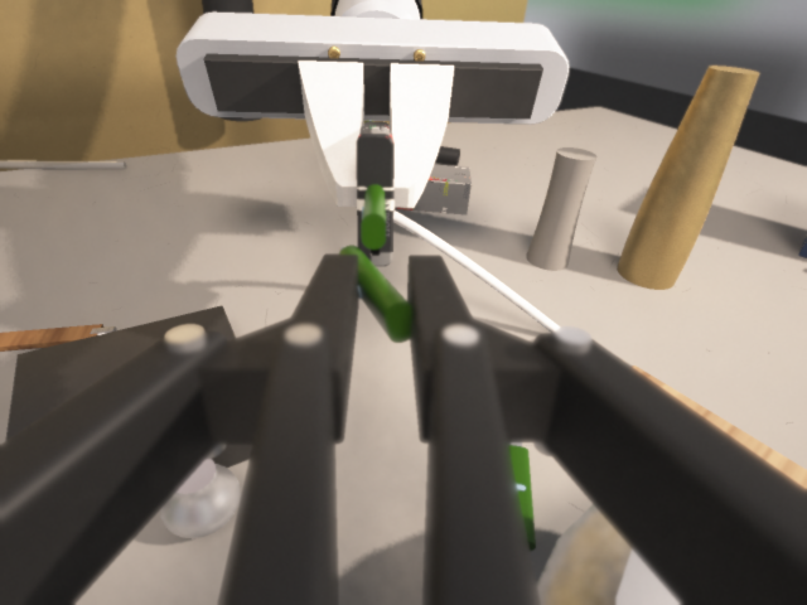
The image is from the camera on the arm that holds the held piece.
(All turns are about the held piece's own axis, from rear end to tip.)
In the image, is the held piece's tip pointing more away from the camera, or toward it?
Away
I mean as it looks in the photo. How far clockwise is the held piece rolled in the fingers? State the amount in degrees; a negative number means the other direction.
-13
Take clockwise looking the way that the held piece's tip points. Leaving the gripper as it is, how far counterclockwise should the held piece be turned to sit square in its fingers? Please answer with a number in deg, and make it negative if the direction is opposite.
-13
